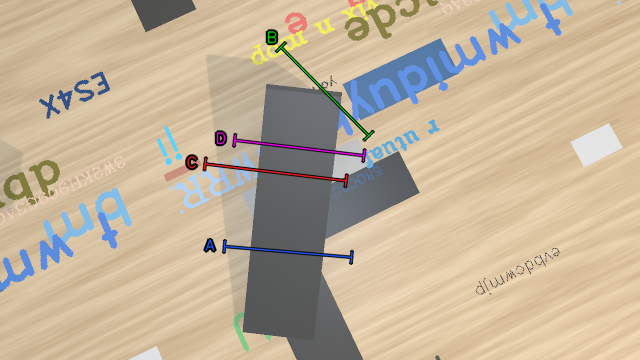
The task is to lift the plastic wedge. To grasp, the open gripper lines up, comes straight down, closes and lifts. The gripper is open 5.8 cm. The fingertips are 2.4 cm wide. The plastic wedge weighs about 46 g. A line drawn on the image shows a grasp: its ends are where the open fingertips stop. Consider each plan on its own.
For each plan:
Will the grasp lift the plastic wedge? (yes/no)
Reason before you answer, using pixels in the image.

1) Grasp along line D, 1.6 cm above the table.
Open fingertips: [234, 140] and [363, 155]
Way in: clear.
The fingers overlap it by 0.7 cm from their tips.
Width at the pads: 3.2 cm
Once gripped, the pads press on it head-on.
Weight: about 46 g
Center of mass: [295, 184], 1.6 cm horizontally from the middle of where it's gripped
The pads can hold that.
Answer: yes

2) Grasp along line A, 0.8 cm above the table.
Open fingertips: [224, 246] and [351, 257]
Way in: clear.
The fingers overlap it by 0.5 cm from their tips.
Width at the pads: 3.2 cm
Once gripped, the pads press on it head-on.
Weight: about 46 g
Center of mass: [295, 184], 3.0 cm horizontally from the middle of where it's gripped
The pads can hold that.
Answer: yes
